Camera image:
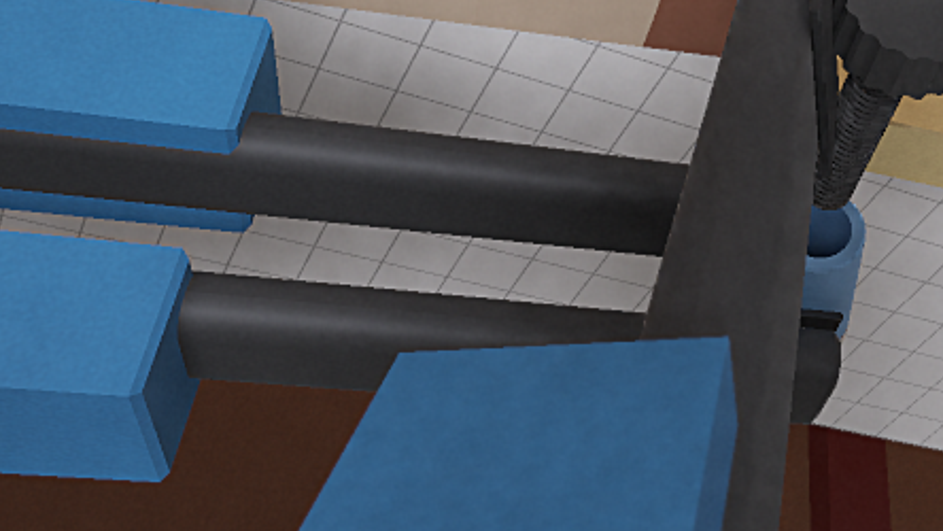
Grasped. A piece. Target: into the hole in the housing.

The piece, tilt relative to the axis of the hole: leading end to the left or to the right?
left

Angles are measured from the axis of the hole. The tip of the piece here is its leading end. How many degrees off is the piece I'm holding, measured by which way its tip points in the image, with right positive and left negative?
-9.9°
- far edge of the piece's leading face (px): (828, 165)
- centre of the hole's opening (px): (819, 228)
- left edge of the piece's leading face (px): (799, 181)

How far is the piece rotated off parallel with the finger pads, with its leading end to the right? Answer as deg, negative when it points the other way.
-18.7
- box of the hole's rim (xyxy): [787, 200, 851, 258]

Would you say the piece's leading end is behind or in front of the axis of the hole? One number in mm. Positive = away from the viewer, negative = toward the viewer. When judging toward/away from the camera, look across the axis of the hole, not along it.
5.7

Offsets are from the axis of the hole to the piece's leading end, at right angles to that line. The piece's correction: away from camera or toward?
Toward the camera.

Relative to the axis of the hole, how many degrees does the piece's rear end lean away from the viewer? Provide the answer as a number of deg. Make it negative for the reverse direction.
1.9

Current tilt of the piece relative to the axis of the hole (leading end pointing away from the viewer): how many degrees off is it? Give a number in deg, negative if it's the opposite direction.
-1.9
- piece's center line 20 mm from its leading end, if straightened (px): (836, 109)
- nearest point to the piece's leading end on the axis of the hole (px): (820, 222)
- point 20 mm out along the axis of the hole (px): (830, 152)
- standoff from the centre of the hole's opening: 1.7 mm
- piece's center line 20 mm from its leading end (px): (863, 110)
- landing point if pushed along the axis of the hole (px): (824, 194)
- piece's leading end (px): (825, 187)
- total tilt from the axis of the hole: 10.1 degrees
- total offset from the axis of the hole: 5.7 mm
